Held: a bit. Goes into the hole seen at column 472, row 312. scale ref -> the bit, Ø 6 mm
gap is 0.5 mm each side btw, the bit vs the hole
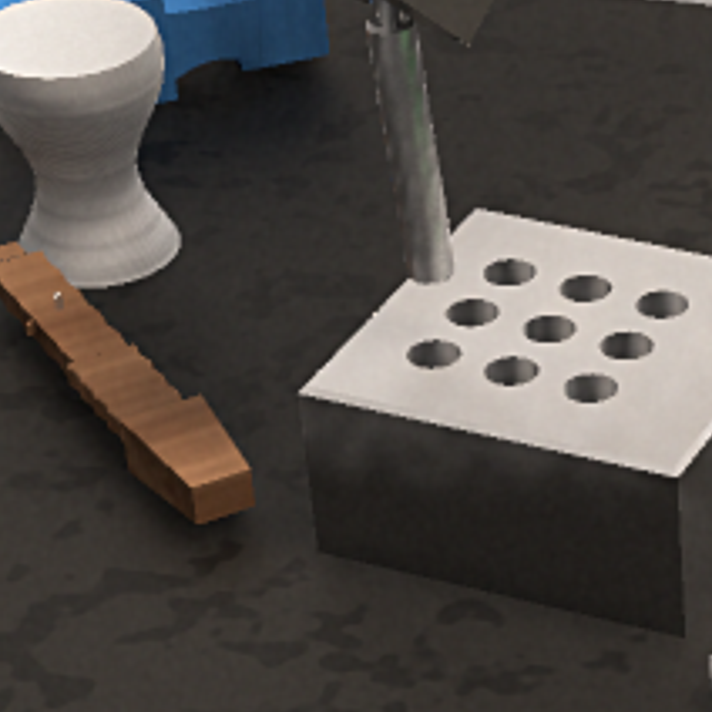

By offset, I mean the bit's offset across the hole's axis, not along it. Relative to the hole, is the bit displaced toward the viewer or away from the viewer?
Toward the viewer

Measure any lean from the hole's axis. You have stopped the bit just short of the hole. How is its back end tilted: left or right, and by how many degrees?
Left, 4°

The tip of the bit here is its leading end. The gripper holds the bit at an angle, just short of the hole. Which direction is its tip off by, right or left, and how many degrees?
Right, 4 degrees

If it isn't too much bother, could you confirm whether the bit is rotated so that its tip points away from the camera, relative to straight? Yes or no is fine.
No

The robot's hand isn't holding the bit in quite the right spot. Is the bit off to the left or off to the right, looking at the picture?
It's off to the left.

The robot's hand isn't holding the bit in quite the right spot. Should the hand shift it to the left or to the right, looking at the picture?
It should shift it to the right.

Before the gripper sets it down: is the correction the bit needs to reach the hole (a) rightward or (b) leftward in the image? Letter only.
a
